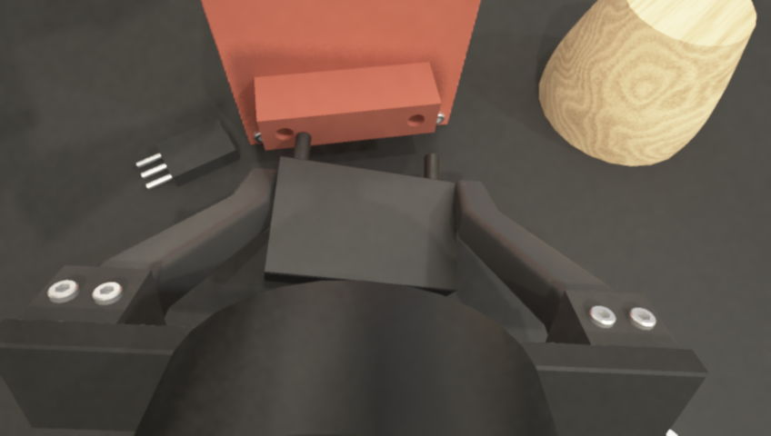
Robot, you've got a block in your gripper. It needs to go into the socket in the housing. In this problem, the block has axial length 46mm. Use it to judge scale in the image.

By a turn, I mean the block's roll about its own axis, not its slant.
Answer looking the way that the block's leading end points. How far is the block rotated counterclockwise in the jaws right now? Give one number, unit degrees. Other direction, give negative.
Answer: -11.0
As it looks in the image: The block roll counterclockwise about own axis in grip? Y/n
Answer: No
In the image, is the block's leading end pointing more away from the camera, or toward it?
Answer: Away
